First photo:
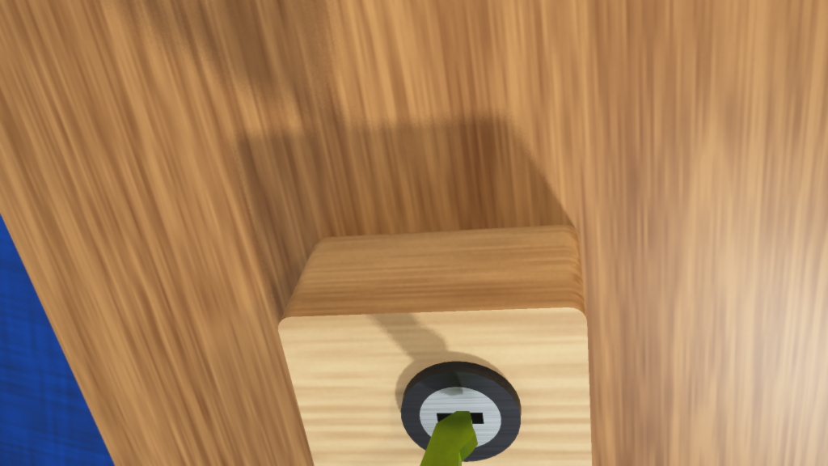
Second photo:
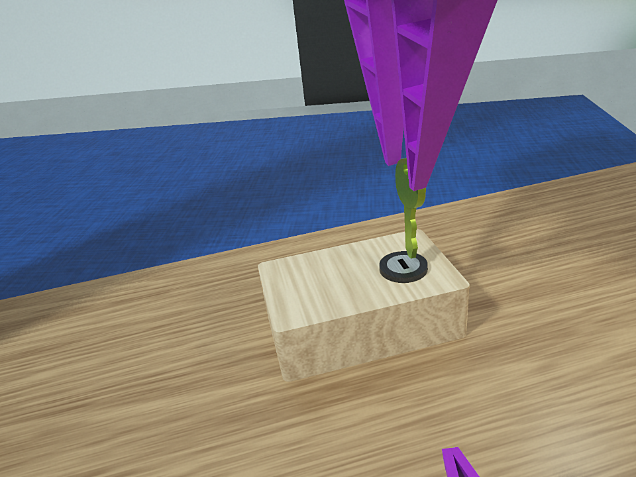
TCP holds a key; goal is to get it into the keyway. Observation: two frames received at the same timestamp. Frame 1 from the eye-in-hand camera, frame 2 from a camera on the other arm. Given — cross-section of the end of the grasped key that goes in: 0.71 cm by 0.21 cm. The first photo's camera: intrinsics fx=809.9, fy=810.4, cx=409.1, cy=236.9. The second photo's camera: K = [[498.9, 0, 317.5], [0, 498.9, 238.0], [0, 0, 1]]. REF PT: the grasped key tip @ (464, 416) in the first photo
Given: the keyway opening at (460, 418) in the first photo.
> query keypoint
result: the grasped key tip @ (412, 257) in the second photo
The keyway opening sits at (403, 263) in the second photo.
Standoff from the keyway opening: 3.2 mm
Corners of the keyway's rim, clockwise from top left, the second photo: (397, 259), (402, 258), (409, 268), (403, 269)
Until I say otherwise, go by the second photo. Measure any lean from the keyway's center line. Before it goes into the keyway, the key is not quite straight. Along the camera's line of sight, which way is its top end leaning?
Away from the camera
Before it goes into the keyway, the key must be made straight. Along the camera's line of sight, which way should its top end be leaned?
Toward the camera
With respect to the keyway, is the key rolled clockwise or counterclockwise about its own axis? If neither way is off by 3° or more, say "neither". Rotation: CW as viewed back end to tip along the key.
Counterclockwise
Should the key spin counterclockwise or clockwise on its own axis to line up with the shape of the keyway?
Clockwise
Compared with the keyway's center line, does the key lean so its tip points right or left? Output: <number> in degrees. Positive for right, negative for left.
1
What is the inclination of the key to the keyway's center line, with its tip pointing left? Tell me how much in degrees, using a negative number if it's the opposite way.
-1
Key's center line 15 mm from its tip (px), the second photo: (411, 221)
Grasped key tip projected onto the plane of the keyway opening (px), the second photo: (412, 263)
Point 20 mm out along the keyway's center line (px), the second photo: (402, 220)
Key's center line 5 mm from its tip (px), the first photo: (456, 438)
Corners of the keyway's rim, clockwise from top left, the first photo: (436, 412), (482, 412), (484, 423), (438, 424)
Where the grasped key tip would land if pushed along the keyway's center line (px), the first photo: (465, 402)
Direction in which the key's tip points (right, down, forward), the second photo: [0.10, 0.93, 0.36]
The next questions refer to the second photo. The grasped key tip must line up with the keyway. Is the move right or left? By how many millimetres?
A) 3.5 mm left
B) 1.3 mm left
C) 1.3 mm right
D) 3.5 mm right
A
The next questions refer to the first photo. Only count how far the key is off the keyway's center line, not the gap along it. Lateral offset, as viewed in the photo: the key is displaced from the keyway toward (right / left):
Right
